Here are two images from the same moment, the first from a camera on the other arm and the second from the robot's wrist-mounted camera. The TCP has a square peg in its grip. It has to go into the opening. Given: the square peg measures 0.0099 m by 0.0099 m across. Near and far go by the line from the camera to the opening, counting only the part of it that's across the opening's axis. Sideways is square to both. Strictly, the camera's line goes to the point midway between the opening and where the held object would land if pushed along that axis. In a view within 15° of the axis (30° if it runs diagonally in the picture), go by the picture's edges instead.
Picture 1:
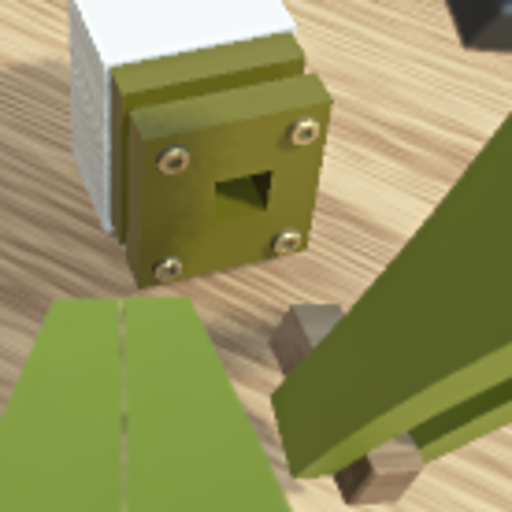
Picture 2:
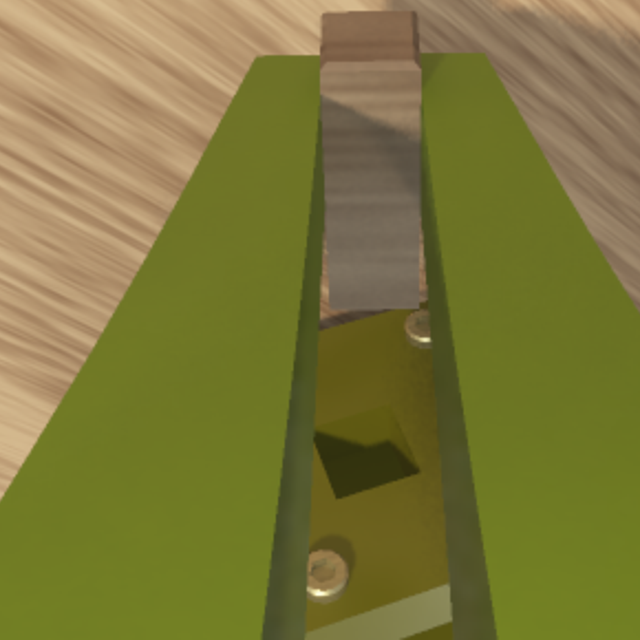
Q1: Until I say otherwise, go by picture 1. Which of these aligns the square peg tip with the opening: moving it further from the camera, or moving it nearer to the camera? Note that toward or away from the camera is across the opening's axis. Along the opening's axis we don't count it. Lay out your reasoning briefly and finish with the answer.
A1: Picture 1: leading end at (302, 320), opening at (241, 197)
Picture 2: leading end at (373, 280), opening at (364, 450)
Let g be the gap along the axis, d the offset away from picture 1's camera, and s the offset to the right in picture 1
s ≈ -0.4 mm
In picture 1 it looks 23.7 mm out along the axis: 0.79 g + 0.62 d = 23.7
In picture 2 it looks 1.6 mm across the axis (right is positive): -0.65 d - 0.76 s = 1.6
Solving: g = 31.6 mm, d = -2.0 mm
Answer: further
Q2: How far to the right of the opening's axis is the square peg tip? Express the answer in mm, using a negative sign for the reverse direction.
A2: -0.4
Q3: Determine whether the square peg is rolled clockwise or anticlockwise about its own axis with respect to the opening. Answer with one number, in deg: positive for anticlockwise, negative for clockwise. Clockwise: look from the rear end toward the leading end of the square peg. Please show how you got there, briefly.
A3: Across its leading end, its midline runs from (281, 320) to (322, 319)
Matched to the opening, that would run from (279, 326) to (324, 314)
So it's rolled about 19° clockwise
Answer: -19
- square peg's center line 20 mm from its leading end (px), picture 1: (349, 413)
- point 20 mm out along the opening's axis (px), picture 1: (281, 274)
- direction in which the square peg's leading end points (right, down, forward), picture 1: [-0.29, -0.71, 0.64]
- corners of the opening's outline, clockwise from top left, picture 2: (308, 428), (389, 403), (421, 472), (336, 499)
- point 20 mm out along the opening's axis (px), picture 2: (361, 343)
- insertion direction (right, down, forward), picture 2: [0.02, 0.84, 0.54]
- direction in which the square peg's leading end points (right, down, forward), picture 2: [0.02, 0.84, 0.54]
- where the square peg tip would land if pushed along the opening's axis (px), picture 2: (376, 458)
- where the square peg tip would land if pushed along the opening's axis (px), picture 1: (237, 191)
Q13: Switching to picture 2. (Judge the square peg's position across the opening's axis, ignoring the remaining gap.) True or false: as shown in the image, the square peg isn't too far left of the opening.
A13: True
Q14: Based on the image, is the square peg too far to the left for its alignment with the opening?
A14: No
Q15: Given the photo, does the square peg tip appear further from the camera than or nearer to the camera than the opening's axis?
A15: nearer
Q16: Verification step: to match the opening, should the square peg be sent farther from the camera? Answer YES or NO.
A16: YES
